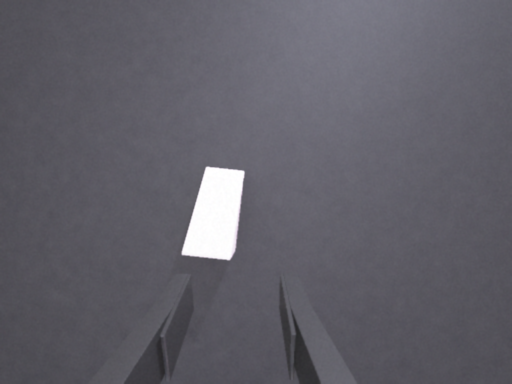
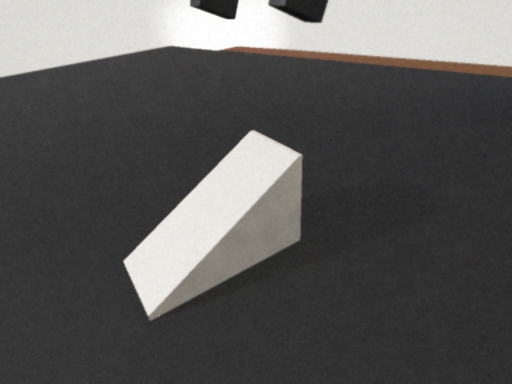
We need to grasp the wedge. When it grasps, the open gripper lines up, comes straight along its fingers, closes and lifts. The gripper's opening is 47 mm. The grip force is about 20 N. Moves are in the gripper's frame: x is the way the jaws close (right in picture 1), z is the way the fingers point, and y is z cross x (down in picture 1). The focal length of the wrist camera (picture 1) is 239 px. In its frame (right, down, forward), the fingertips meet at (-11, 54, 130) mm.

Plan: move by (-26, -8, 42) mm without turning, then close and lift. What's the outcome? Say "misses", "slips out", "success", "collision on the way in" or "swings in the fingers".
misses

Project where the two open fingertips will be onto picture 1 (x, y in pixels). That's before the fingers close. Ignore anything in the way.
(169, 244) and (236, 243)

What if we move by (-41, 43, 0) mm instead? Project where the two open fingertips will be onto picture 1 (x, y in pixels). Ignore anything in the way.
(127, 356) and (208, 355)

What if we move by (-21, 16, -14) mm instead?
(145, 338) and (239, 336)
